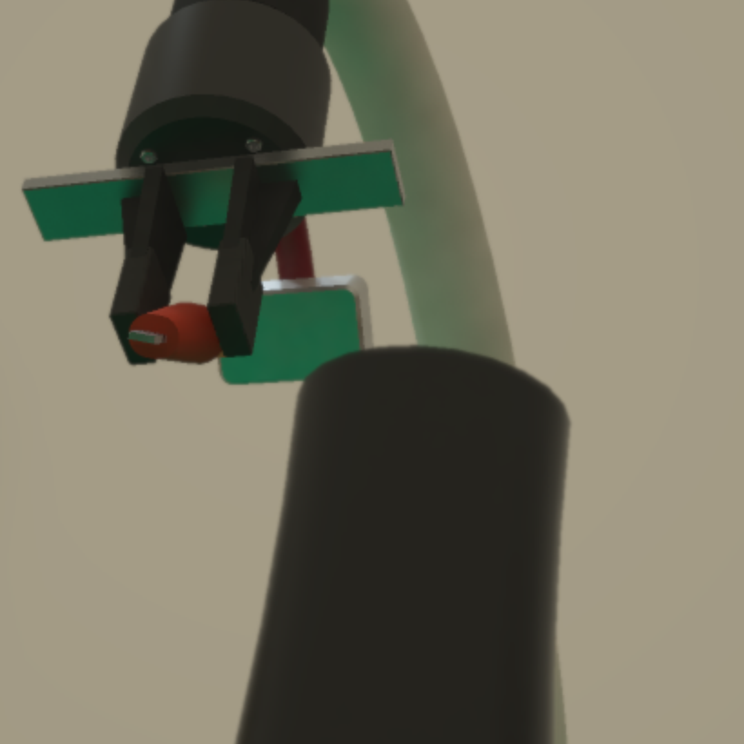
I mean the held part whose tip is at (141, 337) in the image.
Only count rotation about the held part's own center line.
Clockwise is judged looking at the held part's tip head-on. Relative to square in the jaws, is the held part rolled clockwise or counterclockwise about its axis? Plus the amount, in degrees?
Clockwise, 15°

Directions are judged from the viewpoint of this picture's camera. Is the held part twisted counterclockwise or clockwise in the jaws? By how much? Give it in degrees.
Clockwise, 15°

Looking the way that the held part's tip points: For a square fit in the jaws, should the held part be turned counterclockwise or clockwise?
Clockwise
